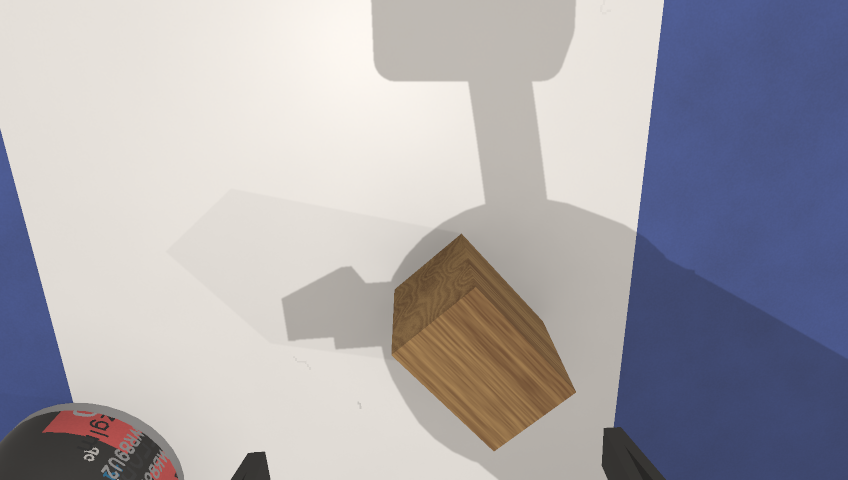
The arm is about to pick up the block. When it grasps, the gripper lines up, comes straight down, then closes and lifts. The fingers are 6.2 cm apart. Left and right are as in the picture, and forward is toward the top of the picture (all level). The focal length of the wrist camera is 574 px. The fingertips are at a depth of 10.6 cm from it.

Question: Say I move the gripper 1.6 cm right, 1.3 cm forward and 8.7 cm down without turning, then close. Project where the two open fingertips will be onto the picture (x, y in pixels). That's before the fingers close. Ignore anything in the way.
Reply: (376, 241) and (569, 228)

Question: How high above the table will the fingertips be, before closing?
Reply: 2.3 cm

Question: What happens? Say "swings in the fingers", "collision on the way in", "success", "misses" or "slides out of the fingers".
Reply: misses
